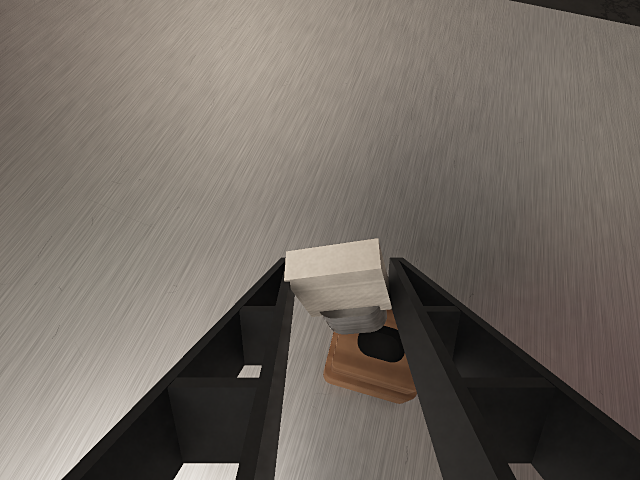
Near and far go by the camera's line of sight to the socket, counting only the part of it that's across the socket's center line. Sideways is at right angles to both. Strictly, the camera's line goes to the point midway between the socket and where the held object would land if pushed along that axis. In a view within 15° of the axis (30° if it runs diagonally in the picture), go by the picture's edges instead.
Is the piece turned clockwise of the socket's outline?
No.
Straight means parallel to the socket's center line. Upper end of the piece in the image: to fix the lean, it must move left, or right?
right
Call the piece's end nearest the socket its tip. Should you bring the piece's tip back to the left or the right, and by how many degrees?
The left, 17.8°
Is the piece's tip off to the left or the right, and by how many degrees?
The right, 17.8°
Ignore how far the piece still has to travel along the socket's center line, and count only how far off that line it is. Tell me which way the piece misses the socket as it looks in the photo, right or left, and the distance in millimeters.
Left, 11.2 millimeters
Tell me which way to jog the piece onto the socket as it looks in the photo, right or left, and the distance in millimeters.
Right, 11.2 millimeters
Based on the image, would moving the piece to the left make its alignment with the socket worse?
Yes
